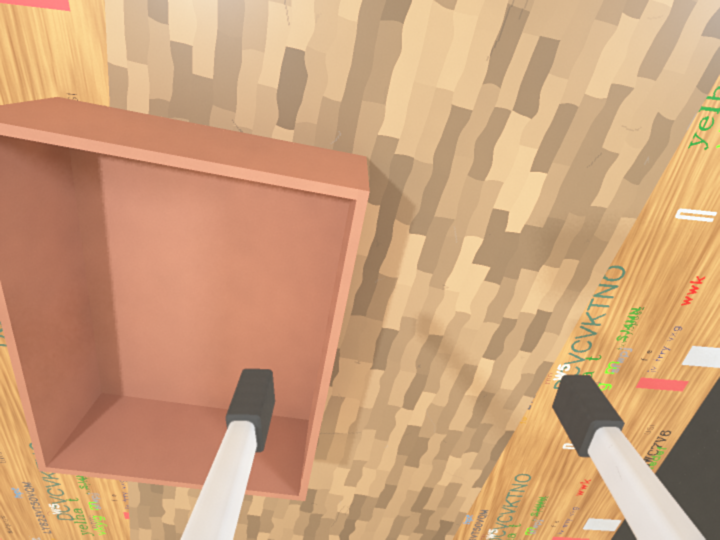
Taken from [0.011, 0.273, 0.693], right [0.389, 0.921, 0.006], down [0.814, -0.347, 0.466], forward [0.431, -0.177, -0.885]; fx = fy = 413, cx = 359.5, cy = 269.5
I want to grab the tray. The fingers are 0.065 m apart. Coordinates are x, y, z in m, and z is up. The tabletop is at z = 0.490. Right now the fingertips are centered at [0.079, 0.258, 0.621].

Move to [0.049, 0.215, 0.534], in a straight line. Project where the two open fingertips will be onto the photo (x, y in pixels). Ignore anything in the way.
[182, 211] and [343, 215]

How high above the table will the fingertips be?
0.044 m

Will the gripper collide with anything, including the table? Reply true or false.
true
